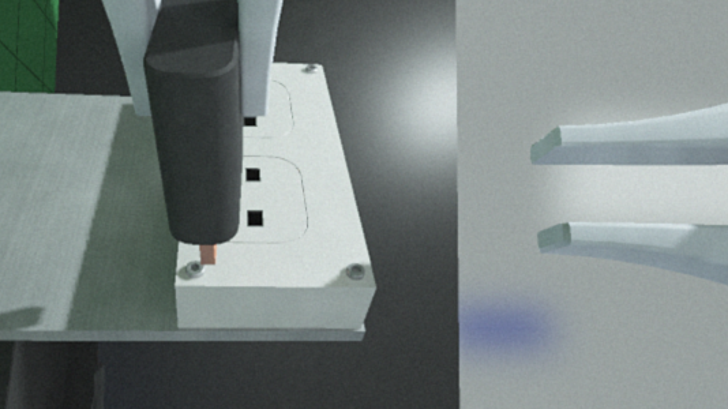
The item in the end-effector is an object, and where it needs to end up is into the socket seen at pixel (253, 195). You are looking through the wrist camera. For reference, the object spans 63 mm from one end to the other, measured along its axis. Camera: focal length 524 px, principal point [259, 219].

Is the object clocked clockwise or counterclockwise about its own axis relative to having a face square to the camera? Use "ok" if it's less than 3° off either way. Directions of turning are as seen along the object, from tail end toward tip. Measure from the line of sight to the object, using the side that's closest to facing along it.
clockwise
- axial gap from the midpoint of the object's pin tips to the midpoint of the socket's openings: 11.9 mm
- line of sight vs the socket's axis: 47°
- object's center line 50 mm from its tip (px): [201, 75]
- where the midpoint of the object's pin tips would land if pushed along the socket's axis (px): [211, 254]
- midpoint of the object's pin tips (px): [212, 228]
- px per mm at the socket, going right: 2.9
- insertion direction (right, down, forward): [-0.07, 0.70, 0.71]
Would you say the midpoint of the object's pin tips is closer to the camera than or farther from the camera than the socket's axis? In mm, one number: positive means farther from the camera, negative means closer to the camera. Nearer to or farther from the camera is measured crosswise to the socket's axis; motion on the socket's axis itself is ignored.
-27.7
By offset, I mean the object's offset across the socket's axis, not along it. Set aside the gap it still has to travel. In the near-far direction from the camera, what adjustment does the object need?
Move it farther from the camera.
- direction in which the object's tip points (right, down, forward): [-0.02, 0.69, 0.72]
